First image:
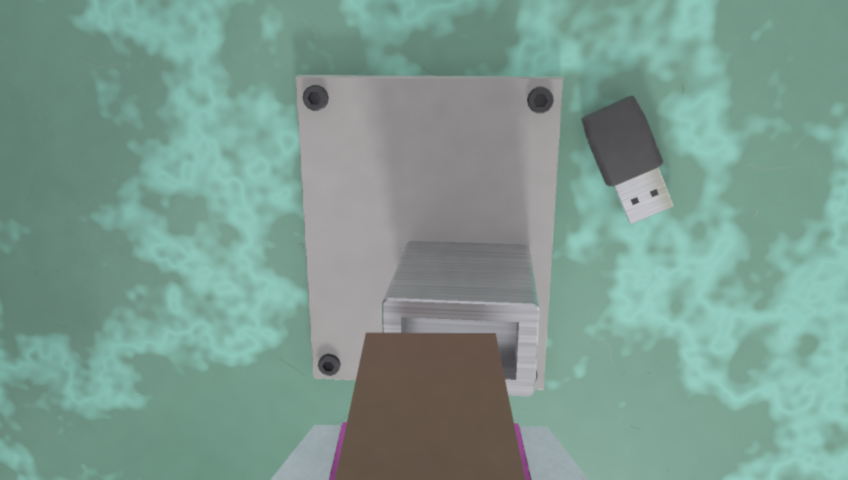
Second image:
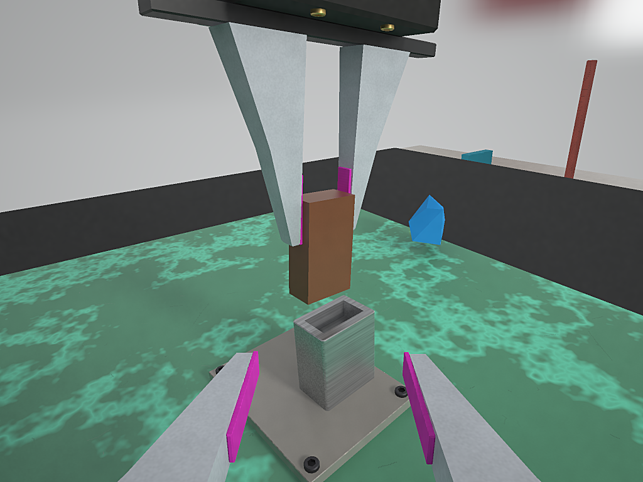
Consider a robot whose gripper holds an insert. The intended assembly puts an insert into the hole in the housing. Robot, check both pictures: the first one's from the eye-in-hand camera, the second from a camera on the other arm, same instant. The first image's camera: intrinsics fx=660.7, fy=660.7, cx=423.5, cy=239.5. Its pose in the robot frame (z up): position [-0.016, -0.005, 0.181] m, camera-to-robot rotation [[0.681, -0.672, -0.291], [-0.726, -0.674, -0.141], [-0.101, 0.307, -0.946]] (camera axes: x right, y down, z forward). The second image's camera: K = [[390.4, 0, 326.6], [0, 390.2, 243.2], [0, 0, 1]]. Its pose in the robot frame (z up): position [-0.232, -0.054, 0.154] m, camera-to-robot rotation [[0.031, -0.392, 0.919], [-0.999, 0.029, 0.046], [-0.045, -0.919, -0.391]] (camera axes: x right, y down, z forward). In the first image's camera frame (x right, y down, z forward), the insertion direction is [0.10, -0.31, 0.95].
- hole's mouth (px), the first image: (459, 348)
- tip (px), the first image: (430, 364)
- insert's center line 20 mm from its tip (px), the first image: (430, 421)
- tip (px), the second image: (320, 290)
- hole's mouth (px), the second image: (334, 315)
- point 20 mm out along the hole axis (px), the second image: (332, 279)
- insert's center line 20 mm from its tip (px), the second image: (321, 251)
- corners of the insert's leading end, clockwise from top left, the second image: (289, 293), (330, 278), (350, 288), (308, 304)
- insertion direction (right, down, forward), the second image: [0.04, 0.92, 0.39]
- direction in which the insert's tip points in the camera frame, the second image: [-0.03, 0.94, 0.34]
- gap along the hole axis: 14.5 mm
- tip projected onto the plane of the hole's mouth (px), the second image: (321, 316)
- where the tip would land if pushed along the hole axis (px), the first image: (436, 332)

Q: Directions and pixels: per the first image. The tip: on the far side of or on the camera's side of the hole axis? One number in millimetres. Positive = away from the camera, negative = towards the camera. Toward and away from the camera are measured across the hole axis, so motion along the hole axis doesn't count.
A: -3.1

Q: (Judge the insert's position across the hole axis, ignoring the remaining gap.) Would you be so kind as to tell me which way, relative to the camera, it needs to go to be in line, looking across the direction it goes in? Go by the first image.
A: Away from the camera

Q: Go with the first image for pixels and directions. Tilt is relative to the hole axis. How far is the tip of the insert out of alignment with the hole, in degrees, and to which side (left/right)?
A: 5 degrees, left

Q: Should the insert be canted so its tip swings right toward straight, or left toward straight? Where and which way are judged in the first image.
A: Right

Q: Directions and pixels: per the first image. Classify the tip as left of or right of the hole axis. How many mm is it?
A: 5.5 mm left

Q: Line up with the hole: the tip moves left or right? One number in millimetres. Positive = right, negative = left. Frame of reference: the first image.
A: 5.5

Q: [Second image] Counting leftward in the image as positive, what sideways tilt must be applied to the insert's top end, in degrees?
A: 4°
